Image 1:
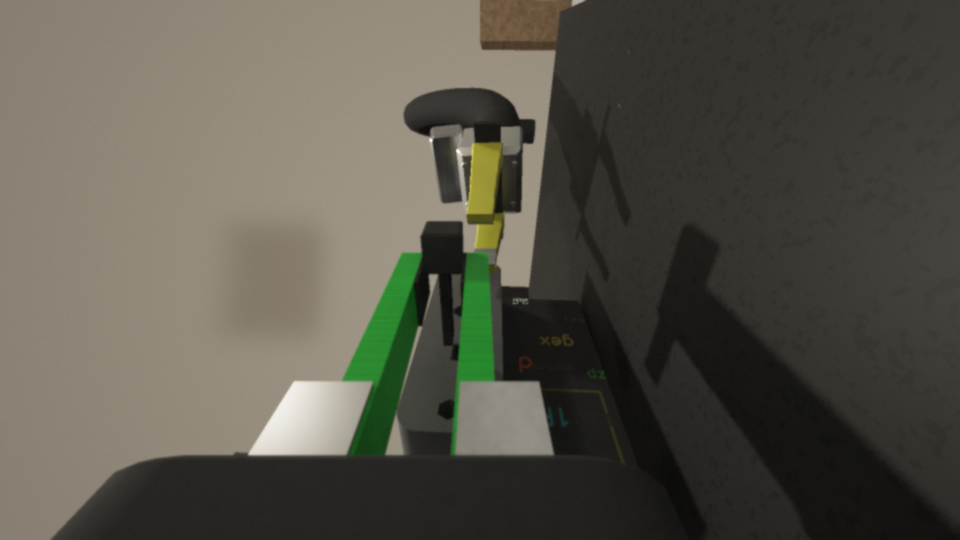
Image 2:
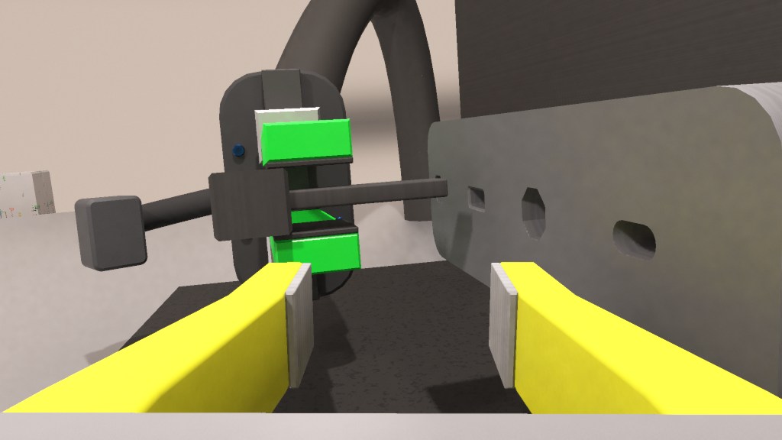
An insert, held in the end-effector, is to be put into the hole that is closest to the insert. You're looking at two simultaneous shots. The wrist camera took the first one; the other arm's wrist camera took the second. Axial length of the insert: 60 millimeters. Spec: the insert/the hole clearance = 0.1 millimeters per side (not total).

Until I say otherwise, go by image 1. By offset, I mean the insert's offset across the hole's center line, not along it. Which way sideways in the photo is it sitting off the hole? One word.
left
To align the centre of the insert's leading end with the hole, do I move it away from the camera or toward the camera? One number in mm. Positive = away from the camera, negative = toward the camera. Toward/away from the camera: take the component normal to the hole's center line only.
+0.4
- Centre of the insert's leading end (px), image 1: (448, 338)
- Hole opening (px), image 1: (457, 351)
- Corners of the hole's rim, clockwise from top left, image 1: (453, 343), (463, 343), (461, 359), (451, 359)
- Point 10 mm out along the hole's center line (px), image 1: (457, 336)
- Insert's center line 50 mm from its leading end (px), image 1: (443, 249)
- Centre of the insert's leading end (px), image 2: (441, 187)
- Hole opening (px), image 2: (475, 198)
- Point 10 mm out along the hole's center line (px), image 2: (441, 202)
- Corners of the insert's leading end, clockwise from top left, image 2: (434, 178), (447, 178), (448, 196), (435, 195)
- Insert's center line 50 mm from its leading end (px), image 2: (254, 202)
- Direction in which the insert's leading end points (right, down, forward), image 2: [0.97, -0.09, 0.22]
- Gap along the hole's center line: 9.5 mm
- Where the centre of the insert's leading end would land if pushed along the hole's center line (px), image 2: (473, 184)
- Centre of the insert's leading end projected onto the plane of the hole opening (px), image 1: (449, 352)
